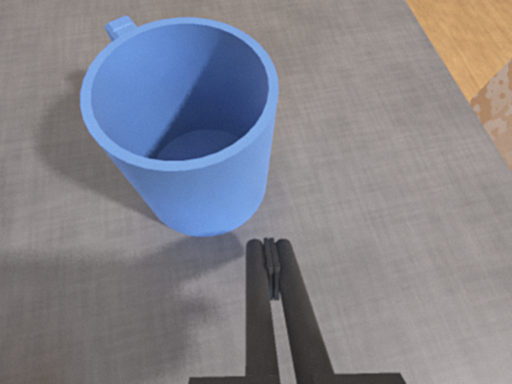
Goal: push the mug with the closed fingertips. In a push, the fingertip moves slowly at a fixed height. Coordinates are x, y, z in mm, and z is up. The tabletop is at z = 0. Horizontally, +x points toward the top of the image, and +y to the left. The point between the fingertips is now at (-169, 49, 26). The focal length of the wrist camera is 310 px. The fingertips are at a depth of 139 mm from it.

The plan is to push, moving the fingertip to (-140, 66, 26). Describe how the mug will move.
It slides along with almost no turn.
